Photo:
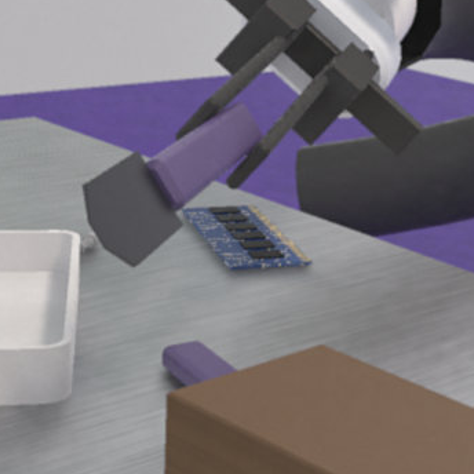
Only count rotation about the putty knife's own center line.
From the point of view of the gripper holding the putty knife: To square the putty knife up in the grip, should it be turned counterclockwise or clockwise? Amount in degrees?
Clockwise, 18 degrees
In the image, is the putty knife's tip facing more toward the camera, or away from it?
Toward
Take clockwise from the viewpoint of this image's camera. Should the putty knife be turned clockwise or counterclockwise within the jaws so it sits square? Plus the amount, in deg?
Counterclockwise, 18 degrees
